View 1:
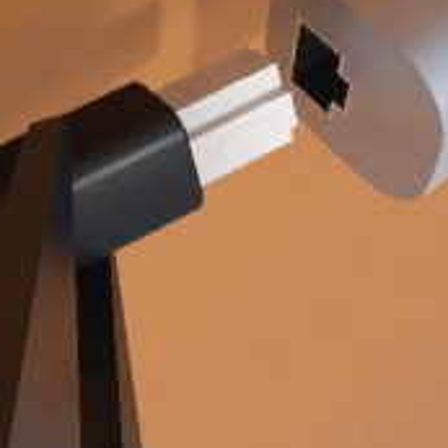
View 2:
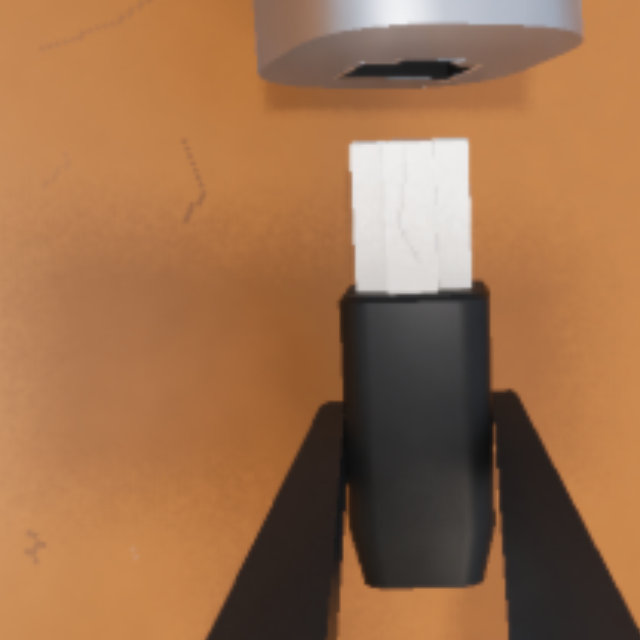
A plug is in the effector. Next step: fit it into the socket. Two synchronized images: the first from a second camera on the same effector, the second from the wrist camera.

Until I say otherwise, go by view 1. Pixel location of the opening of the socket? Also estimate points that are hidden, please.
(315, 68)
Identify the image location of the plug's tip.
(272, 92)
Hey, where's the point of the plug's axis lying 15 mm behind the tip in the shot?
(170, 142)
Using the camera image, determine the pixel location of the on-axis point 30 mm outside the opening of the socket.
(132, 191)
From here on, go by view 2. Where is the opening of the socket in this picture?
(407, 71)
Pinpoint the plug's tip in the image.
(410, 139)
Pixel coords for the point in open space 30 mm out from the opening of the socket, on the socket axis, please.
(428, 369)
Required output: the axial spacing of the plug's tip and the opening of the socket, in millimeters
6.8 mm
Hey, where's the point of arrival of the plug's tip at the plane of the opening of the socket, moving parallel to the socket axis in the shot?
(405, 72)
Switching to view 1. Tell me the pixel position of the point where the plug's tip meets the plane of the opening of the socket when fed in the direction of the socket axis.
(311, 65)
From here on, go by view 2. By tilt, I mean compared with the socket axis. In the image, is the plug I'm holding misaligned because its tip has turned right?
Yes
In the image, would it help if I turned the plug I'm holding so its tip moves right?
No
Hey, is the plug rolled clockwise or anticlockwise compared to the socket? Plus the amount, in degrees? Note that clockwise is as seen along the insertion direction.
Anticlockwise, 26°
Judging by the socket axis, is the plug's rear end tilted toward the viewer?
No
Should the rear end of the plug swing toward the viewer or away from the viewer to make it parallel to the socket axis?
Toward
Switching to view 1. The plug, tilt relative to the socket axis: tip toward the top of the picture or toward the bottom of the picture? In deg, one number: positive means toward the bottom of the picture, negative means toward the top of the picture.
+7
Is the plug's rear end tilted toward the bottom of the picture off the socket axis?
No
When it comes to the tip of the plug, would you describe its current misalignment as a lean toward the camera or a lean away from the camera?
Toward
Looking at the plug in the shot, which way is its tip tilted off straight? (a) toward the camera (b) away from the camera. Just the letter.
a
